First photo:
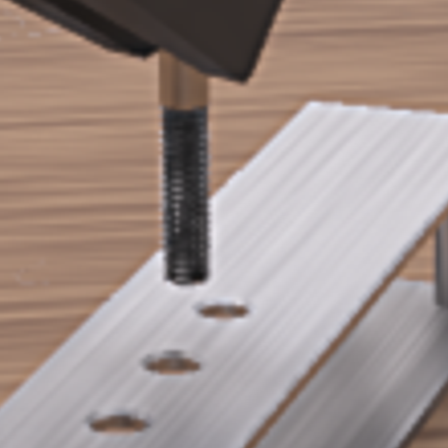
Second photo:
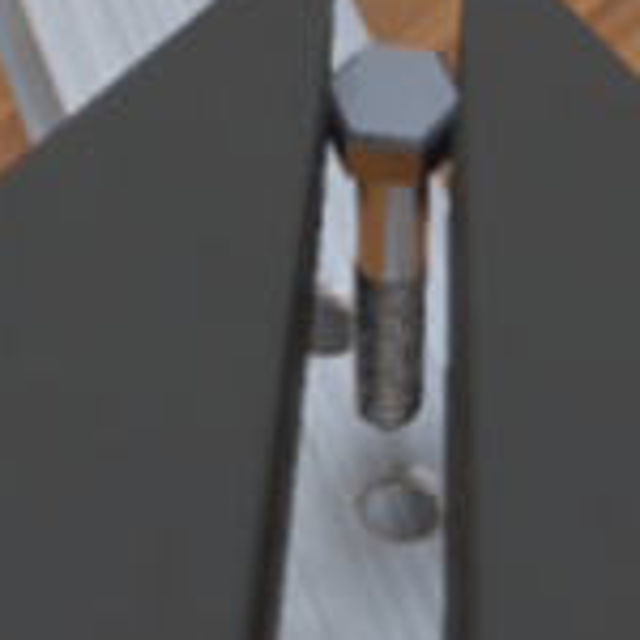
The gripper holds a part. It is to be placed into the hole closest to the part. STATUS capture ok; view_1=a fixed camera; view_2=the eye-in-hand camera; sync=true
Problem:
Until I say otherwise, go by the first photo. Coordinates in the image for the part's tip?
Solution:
(186, 279)
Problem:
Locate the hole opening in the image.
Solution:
(173, 362)
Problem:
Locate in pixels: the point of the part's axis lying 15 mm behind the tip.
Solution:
(185, 131)
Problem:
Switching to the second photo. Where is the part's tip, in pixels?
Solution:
(387, 402)
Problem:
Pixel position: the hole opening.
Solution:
(403, 503)
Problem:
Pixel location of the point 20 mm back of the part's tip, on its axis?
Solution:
(391, 230)
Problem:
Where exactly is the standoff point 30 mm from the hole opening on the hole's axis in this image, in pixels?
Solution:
(422, 263)
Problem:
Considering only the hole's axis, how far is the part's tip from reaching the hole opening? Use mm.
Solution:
7.2 mm
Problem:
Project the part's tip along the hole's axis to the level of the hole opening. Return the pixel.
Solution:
(384, 455)
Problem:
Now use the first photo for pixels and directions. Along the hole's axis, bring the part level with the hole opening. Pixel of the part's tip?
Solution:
(187, 348)
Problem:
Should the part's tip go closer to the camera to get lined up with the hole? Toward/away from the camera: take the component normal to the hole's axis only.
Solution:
yes
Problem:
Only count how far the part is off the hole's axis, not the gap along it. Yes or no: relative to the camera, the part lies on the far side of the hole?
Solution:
Yes
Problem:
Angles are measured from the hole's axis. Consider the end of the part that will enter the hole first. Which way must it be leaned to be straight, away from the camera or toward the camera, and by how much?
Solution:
Away from the camera, 2°
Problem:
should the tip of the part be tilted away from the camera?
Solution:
yes
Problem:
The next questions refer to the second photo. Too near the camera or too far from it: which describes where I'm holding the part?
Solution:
Too far from it.
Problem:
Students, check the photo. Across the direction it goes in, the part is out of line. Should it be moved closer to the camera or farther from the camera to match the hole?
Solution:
Closer
